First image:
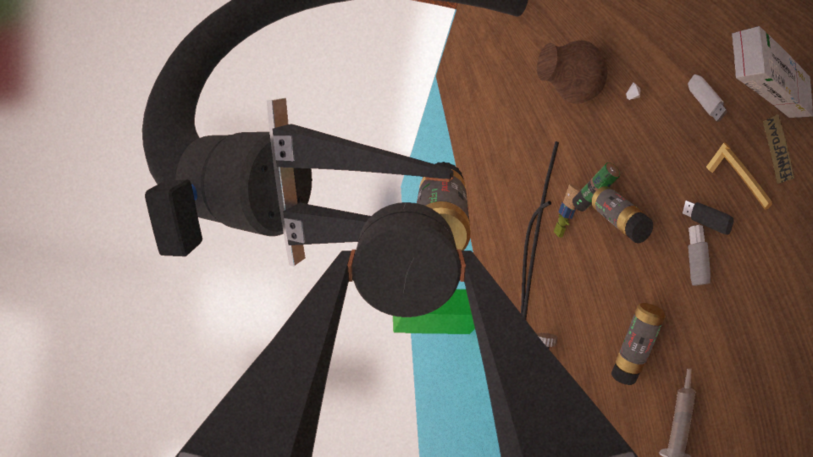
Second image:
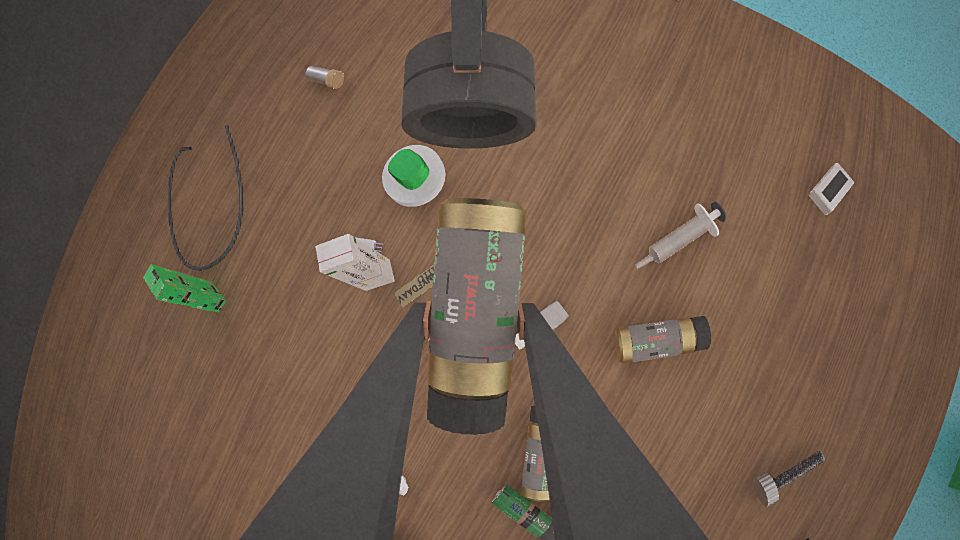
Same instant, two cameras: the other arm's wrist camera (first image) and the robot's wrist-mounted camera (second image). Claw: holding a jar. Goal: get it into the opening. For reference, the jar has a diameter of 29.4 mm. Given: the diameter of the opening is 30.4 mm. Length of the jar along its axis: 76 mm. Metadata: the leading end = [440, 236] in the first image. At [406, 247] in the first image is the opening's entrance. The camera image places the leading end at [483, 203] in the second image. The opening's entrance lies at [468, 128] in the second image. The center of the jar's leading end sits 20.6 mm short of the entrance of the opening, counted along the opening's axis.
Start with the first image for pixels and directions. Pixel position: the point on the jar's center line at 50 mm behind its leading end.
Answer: [442, 196]
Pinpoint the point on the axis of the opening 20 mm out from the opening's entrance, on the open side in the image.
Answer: [406, 229]
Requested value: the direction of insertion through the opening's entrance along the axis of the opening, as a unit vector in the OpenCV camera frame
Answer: [0.00, 0.40, -0.92]
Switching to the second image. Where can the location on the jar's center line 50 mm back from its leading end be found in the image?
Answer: [471, 349]
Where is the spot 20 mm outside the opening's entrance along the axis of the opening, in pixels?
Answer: [468, 190]
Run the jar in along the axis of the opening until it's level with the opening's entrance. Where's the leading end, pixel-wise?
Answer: [483, 145]
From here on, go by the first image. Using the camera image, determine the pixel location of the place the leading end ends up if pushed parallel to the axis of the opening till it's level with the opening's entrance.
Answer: [444, 256]
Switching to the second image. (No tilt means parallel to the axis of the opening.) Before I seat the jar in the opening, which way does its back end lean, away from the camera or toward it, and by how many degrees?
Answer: Away from the camera, by 6 degrees.
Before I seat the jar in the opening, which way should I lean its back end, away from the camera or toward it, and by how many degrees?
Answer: Toward the camera, by 6 degrees.
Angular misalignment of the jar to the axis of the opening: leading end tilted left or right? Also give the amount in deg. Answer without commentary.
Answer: Right, 4°
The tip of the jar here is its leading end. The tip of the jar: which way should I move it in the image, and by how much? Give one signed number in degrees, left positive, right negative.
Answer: 4°
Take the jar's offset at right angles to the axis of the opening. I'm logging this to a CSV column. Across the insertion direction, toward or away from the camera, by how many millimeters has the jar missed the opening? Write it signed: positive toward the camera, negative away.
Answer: -16.7
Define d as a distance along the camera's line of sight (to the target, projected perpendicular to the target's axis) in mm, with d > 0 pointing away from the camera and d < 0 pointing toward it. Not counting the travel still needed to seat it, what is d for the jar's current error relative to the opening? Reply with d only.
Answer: 16.7
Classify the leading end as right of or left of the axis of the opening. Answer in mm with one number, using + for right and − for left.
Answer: 4.8
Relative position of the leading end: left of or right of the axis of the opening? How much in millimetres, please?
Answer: Right, 4.8 mm
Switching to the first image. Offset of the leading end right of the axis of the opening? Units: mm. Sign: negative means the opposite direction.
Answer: 16.2
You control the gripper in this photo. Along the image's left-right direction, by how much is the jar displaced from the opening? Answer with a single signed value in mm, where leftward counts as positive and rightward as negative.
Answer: -16.2 mm
